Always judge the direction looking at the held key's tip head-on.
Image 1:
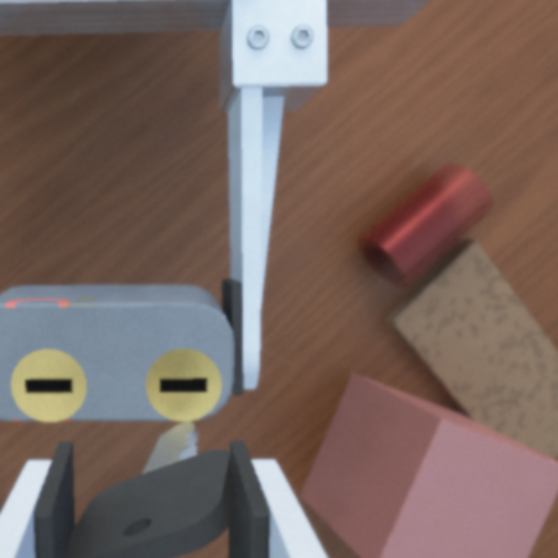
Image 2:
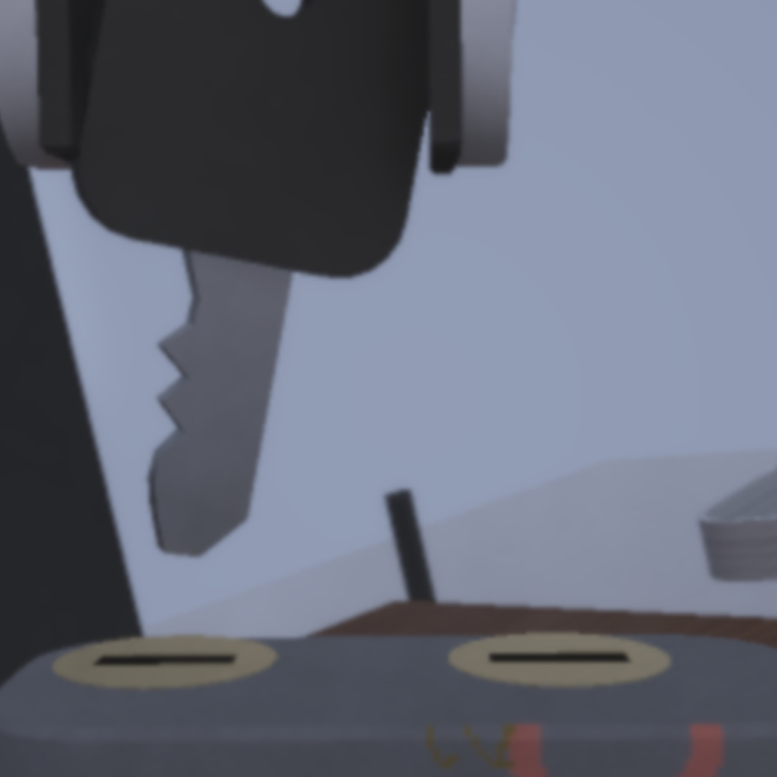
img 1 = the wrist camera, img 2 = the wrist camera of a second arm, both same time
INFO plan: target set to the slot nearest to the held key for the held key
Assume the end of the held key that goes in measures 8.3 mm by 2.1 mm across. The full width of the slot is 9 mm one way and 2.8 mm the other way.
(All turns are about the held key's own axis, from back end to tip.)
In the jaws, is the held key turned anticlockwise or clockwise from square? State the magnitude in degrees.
24 degrees clockwise
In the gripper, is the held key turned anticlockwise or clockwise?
clockwise
